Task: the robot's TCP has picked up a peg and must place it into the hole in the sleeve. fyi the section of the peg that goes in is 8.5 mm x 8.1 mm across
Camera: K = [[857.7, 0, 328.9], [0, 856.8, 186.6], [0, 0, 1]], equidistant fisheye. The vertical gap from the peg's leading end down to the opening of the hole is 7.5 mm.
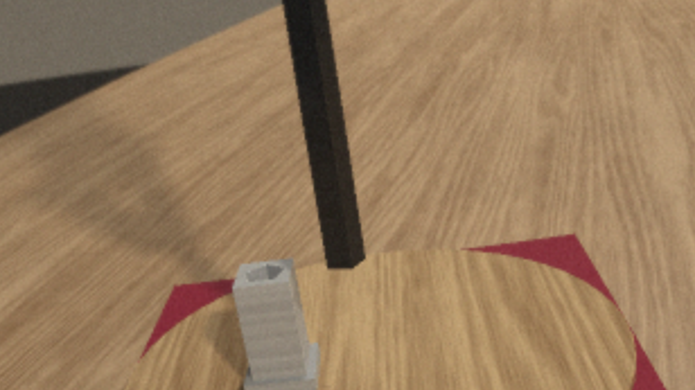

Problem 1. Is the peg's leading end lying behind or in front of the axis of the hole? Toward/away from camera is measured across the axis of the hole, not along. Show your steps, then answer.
Bottom at (344, 262), hole at (263, 272)
Gap along the axis ≈ 7.5 mm
Pushed straight in, it lands at (349, 294)
Its miss has a component of 36.8 px toward the viewer
Scale that way ≈ 1.87 px/mm
Offset = 36.8 / 1.87 = 19.7 mm
Final answer: in front
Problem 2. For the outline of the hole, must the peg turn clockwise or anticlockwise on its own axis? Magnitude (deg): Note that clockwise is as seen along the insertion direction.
14° anticlockwise
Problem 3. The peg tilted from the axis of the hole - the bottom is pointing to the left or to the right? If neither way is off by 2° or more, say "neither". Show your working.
Bottom at (344, 262)
50 mm back along its center line: (305, 19)
If it were straight, that would be at (305, 19)
The difference has a component of 0.0 px to the right
At about 5.3 px/mm, that's 0.0 / 5.3 = 0.0 mm
Its rear end leans asin(0.0 / 50) = 0° that way
Final answer: neither
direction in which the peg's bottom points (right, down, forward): [0.15, 0.94, 0.31]
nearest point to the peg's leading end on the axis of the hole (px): (257, 242)
